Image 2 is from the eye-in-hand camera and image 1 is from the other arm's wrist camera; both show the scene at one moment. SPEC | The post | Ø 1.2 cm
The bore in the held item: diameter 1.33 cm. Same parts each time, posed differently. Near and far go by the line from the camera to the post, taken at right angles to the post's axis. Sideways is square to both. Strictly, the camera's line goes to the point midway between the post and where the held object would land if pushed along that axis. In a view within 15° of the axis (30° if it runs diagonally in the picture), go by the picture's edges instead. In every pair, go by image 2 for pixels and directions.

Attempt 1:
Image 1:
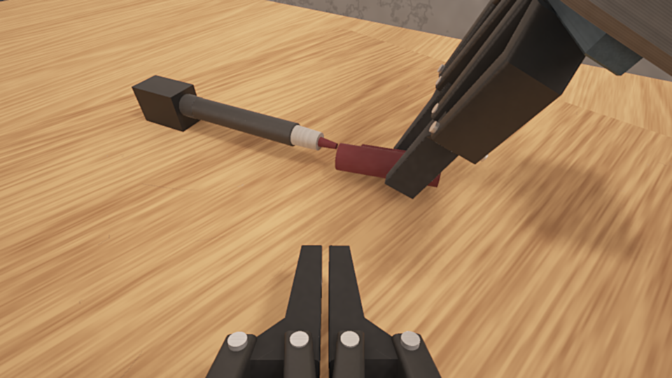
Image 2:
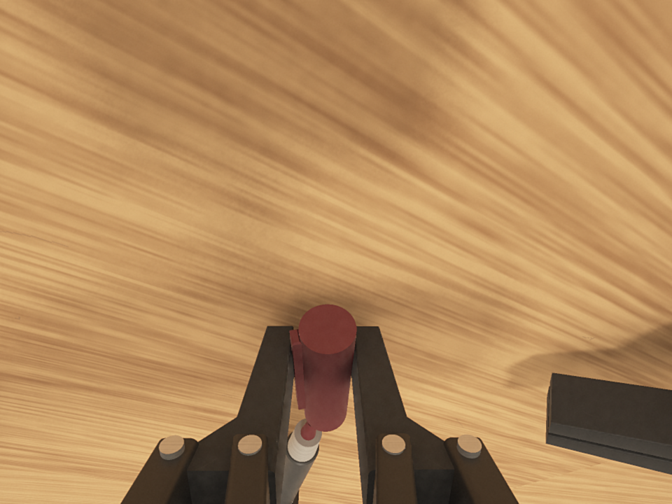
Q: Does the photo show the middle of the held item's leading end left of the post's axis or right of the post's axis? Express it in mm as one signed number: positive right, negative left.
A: 2.6

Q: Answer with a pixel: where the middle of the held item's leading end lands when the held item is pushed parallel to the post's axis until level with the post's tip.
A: [324, 413]

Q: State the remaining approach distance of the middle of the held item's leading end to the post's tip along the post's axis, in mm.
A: 3.1 mm

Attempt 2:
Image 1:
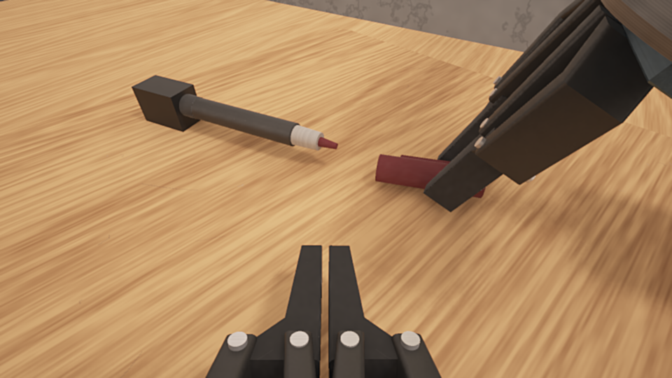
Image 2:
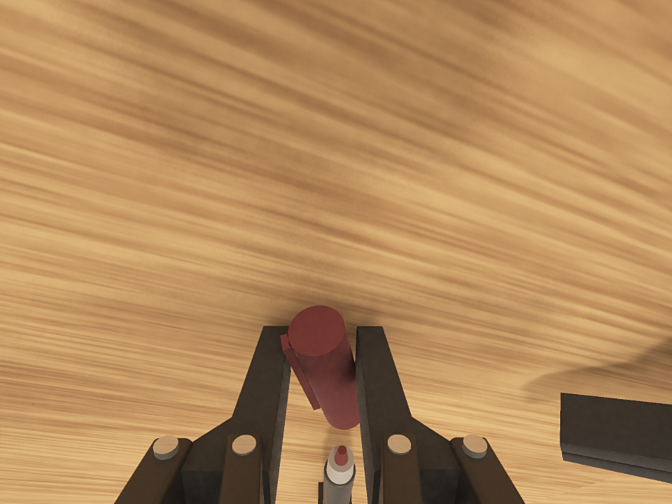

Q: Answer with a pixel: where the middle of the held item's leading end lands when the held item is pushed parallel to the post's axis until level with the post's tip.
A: [342, 433]

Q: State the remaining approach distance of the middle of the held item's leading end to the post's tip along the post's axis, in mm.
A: 25.7 mm

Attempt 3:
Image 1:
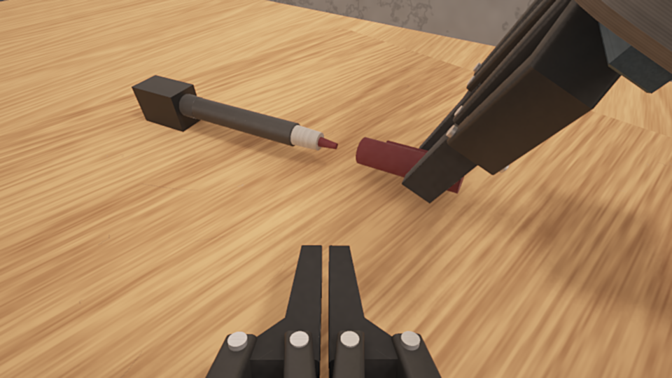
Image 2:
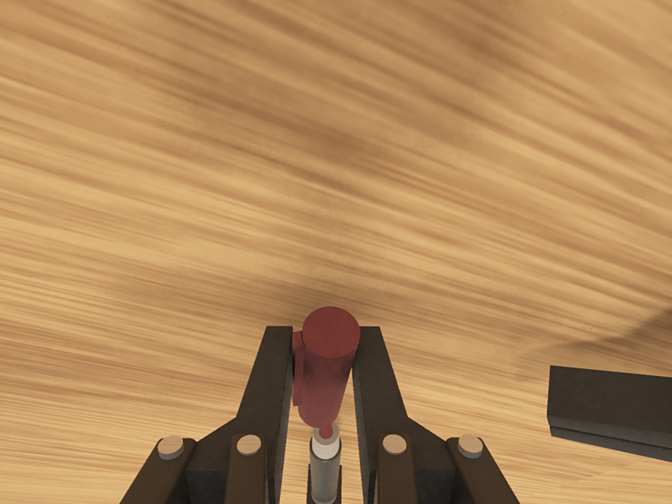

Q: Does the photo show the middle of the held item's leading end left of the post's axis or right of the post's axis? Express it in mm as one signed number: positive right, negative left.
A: -2.9

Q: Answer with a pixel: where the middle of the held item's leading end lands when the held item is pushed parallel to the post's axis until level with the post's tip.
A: [318, 420]

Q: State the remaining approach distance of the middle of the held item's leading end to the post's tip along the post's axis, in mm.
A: 14.2 mm
